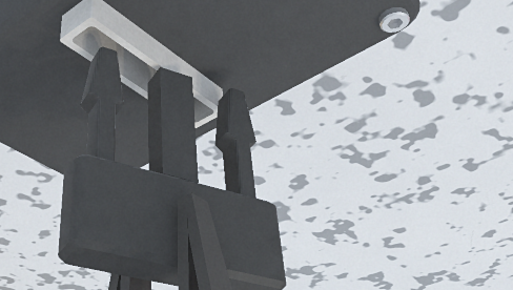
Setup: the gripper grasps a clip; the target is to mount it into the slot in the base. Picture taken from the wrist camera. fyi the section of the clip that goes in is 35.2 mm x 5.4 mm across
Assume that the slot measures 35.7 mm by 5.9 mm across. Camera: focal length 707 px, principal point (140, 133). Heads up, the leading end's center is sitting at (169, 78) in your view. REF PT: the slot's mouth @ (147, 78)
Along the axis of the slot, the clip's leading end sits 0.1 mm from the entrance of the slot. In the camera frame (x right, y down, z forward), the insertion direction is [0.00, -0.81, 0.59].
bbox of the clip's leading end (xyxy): [89, 46, 245, 107]
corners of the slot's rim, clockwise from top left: (69, 40), (91, 24), (215, 112), (194, 123)
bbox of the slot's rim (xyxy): [69, 24, 215, 123]
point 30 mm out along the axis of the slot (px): (149, 211)
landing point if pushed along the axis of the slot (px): (169, 77)
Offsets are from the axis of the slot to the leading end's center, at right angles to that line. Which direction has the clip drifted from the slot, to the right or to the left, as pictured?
It has drifted to the right.
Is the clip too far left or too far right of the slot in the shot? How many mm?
Right, 4.4 mm
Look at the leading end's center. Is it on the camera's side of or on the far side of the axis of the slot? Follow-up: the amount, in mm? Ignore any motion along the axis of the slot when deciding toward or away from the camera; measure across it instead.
0.1 mm to the camera's side
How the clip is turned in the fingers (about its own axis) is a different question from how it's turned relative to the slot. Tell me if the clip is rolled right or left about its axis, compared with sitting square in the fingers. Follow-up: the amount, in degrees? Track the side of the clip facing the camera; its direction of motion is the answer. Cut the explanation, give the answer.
21 degrees left
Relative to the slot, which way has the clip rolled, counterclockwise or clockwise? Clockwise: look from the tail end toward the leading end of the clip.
counterclockwise
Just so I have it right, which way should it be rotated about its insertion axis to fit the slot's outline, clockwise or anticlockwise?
Clockwise
